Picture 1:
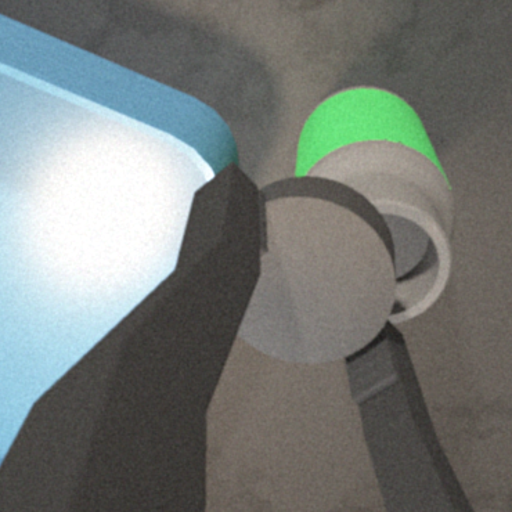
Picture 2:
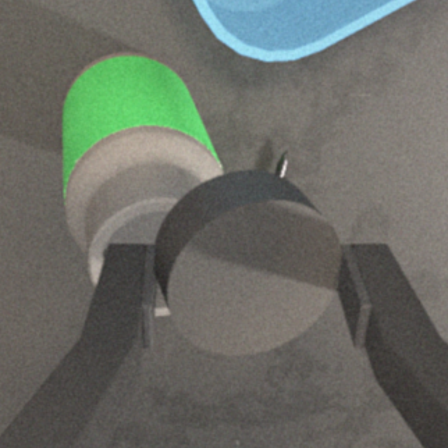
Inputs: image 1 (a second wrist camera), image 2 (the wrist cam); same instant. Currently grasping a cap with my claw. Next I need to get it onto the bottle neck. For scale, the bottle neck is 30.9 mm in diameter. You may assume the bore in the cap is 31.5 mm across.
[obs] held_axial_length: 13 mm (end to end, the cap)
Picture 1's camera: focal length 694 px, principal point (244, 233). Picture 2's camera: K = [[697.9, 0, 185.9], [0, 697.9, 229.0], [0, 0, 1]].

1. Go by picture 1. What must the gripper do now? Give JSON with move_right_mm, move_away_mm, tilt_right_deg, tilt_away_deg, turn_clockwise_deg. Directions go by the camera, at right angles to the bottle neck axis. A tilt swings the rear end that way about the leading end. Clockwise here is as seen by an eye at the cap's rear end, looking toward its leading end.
{"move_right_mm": 14.6, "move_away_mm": 7.7, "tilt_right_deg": 5, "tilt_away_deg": 4, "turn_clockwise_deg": 0}
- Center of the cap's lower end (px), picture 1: (308, 256)
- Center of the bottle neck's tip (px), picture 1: (379, 266)
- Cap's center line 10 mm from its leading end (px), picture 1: (303, 277)
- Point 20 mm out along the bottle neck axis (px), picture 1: (386, 315)
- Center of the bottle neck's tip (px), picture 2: (160, 261)
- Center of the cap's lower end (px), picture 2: (236, 247)
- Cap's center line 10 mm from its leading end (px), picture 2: (252, 274)
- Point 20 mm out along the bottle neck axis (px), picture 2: (173, 320)
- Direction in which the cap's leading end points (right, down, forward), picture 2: [-0.25, -0.49, 0.84]
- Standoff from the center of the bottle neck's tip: 8 mm
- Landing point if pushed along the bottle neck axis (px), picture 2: (227, 225)
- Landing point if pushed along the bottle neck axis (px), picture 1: (309, 238)

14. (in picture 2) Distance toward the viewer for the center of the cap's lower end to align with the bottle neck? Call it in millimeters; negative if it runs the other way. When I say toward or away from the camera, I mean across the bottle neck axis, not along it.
-4

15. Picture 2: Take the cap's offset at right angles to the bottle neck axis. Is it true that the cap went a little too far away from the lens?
No
